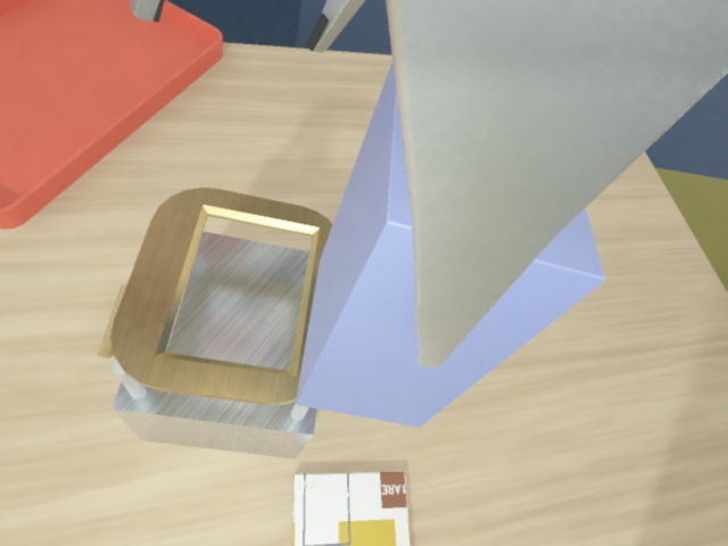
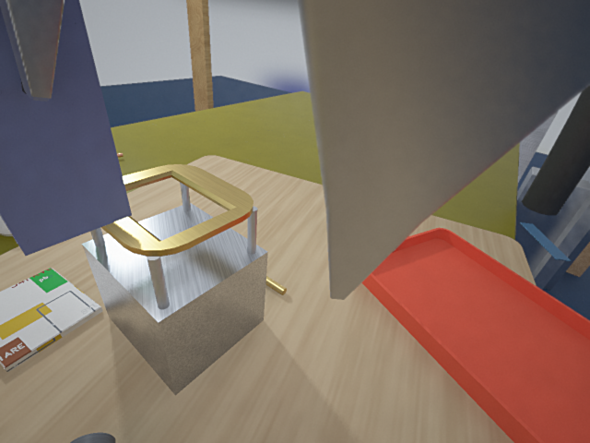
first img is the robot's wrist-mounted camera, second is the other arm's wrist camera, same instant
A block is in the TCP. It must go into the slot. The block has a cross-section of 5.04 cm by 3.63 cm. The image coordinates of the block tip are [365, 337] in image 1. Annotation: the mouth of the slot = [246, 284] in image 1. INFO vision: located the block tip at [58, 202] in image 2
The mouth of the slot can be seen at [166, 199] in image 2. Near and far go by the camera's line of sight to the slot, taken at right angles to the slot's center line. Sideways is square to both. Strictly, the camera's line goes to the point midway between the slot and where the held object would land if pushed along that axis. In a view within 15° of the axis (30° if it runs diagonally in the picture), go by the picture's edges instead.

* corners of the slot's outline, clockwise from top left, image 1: [207, 210], [313, 231], [290, 369], [164, 350]
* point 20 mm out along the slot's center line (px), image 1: [247, 253]
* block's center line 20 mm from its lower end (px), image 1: [386, 305]
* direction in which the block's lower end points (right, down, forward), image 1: [-0.28, 0.55, 0.79]
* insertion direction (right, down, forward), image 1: [-0.23, 0.47, 0.85]
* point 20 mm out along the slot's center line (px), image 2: [161, 161]
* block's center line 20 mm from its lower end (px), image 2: [39, 159]
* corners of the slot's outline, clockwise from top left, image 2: [102, 192], [171, 172], [230, 206], [161, 237]
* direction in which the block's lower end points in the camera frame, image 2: [-0.15, 0.76, 0.63]
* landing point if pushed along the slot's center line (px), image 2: [63, 216]
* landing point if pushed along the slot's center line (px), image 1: [360, 345]
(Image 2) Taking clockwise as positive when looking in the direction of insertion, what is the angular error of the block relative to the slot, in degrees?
2°
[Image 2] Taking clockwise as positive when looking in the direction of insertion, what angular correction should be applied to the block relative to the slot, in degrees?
-2°
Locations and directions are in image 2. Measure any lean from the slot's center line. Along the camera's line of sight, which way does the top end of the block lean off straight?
Toward the camera
